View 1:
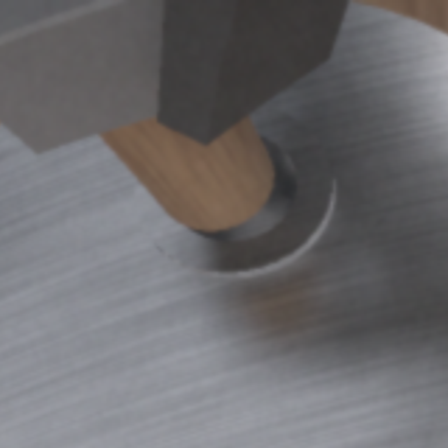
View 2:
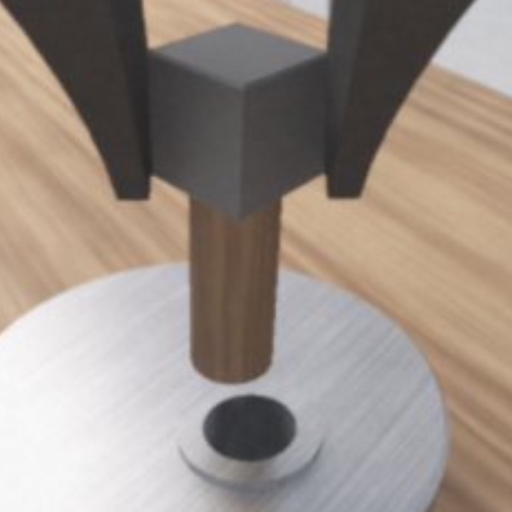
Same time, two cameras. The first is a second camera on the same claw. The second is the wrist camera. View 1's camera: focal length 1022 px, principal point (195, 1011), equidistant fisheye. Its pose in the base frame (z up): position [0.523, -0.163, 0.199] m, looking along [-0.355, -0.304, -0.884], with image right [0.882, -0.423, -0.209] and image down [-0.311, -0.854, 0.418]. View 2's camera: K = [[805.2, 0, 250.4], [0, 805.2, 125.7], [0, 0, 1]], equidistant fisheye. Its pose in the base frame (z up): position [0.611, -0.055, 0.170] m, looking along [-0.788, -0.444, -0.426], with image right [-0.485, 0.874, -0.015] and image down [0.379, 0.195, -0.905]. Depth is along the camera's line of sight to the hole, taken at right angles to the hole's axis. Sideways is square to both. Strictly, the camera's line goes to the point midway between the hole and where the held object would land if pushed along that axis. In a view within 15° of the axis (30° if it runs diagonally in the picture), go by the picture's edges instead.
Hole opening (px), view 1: (232, 185)
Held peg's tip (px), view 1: (214, 179)
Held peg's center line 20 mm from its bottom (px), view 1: (168, 112)
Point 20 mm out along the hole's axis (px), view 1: (200, 129)
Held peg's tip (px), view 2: (231, 356)
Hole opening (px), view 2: (249, 426)
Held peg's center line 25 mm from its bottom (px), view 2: (234, 235)
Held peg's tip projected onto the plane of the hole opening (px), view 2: (233, 413)
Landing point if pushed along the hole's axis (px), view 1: (234, 214)
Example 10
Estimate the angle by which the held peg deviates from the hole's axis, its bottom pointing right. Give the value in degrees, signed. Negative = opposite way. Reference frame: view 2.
-3
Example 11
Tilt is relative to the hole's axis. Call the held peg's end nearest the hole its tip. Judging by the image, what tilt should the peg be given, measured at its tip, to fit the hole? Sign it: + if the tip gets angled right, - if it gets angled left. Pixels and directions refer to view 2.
3°
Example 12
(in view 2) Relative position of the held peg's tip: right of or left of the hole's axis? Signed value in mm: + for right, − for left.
-2.8
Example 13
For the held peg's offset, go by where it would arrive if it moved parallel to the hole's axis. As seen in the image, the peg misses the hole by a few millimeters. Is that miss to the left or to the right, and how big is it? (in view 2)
To the left, 2.8 mm
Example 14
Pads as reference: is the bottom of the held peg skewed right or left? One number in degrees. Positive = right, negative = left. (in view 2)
-2
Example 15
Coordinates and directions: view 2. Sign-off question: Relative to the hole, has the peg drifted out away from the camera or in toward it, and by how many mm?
Out away from the camera, 3.6 mm
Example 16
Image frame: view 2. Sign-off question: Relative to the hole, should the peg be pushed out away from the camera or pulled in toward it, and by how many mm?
In toward the camera, 3.6 mm
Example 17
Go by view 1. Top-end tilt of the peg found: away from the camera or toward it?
The top end is tilted 3° away from the camera.
